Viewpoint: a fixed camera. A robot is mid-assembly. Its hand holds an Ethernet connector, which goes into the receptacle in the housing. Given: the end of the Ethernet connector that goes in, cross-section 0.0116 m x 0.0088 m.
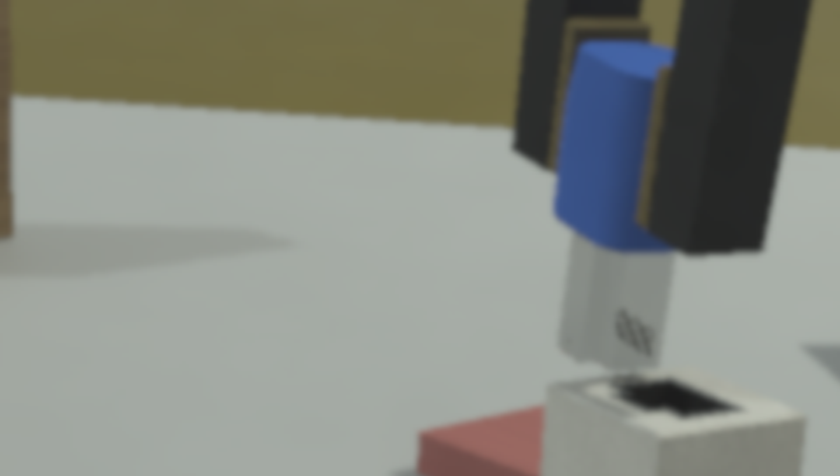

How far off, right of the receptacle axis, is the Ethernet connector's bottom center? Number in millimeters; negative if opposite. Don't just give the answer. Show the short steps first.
Bottom at [608, 352], receptacle at [676, 397]
Gap along the axis ≈ 1.9 mm
Pushed straight in, it lands at [606, 368]
Its miss has a component of 71.6 px left
Scale that way ≈ 8.74 px/mm
Offset = 71.6 / 8.74 = 8.2 mm
Answer: -8.2
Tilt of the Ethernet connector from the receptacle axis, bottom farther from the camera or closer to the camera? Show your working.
If it were straight, the Ethernet connector would be seen about 75° from end-on
It's seen about 70° from end-on
Its tail end leans 75 - 70 = 5° closer to the camera, so its bottom points farther from the camera
Answer: farther
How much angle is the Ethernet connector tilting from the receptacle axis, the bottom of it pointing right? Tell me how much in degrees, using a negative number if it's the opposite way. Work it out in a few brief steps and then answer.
Bottom at [608, 352]
30 mm back along its center line: [643, 103]
If it were straight, that would be at [626, 96]
The difference has a component of 18.4 px right
At about 8.97 px/mm, that's 18.4 / 8.97 = 2.1 mm
Its tail end leans asin(2.1 / 30) = 4° that way, so its bottom points left
Answer: -4
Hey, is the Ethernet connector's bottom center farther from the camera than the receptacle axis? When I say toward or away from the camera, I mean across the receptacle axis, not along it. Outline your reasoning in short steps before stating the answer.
Bottom at [608, 352], receptacle at [676, 397]
Gap along the axis ≈ 1.9 mm
Pushed straight in, it lands at [606, 368]
Its miss has a component of 24.2 px farther from the camera
Scale that way ≈ 2.37 px/mm
Offset = 24.2 / 2.37 = 10.2 mm
Answer: yes
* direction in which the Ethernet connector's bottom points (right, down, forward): [-0.17, 0.91, 0.38]
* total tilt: 7 deg
